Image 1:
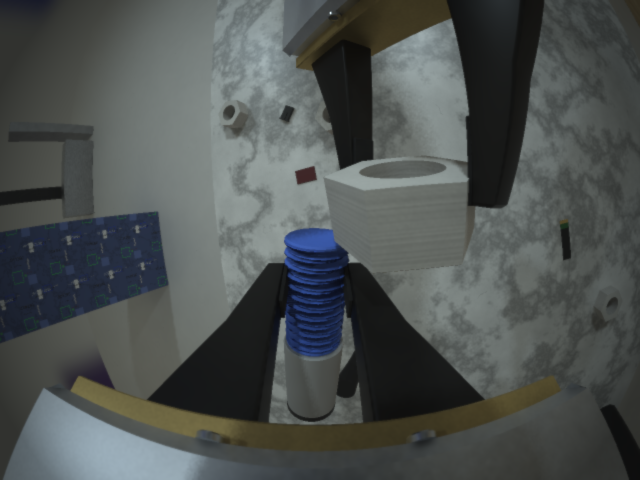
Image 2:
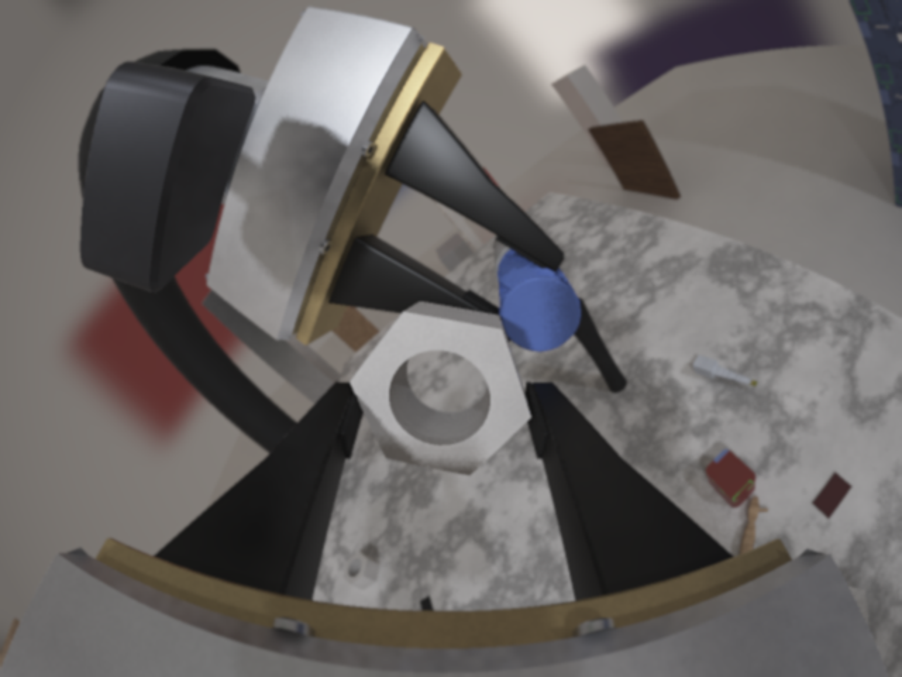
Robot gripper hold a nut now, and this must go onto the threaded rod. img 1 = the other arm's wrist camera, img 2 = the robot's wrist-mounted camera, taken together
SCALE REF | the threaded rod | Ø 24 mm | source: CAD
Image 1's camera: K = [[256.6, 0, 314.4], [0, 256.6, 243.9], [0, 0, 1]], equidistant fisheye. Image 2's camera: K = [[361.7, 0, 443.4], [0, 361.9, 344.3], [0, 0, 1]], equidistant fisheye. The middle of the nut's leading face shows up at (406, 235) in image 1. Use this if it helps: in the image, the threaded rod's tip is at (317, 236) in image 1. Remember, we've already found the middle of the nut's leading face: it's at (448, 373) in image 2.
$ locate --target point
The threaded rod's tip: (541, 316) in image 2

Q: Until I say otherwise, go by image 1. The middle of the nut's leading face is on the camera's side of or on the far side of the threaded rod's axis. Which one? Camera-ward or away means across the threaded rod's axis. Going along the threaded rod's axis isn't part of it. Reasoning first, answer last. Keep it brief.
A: Image 1: leading end at (406, 235), threaded rod at (317, 236)
Image 2: leading end at (448, 373), threaded rod at (541, 316)
Let g be the gap along the axis, d the offset away from image 1's camera, and s the offset to the right in image 1
s ≈ 28.9 mm
In image 1 it looks 1.5 mm out along the axis: 0.95 g + 0.3 d - 0.05 s = 1.5
In image 2 it looks 7.6 mm out along the axis: 0.41 g + 0.8 d + 0.45 s = 7.6
Solving: g = 6.2 mm, d = -10.0 mm
=> camera's side
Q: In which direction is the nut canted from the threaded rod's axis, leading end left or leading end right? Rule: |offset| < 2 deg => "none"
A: right
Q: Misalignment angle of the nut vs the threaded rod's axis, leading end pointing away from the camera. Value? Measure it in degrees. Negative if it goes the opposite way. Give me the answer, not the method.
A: 9
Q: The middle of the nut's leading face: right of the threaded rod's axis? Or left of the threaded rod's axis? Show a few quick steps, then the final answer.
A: Leading end at (406, 235), threaded rod at (317, 236)
Gap along the axis ≈ 6.2 mm
Pushed straight on, it lands at (403, 254)
Its miss has a component of 88.3 px right
Scale that way ≈ 3.05 px/mm
Offset = 88.3 / 3.05 = 29.0 mm
=> right
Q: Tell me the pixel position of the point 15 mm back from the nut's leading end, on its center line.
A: (404, 186)
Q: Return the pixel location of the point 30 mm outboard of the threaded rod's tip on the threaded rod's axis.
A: (320, 149)
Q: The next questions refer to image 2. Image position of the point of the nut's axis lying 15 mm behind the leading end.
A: (441, 392)
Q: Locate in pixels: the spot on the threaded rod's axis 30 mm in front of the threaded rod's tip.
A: (558, 373)
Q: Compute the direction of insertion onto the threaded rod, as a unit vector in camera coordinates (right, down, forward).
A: [0.12, -0.46, 0.88]
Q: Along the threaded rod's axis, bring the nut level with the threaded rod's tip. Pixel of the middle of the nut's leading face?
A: (450, 362)
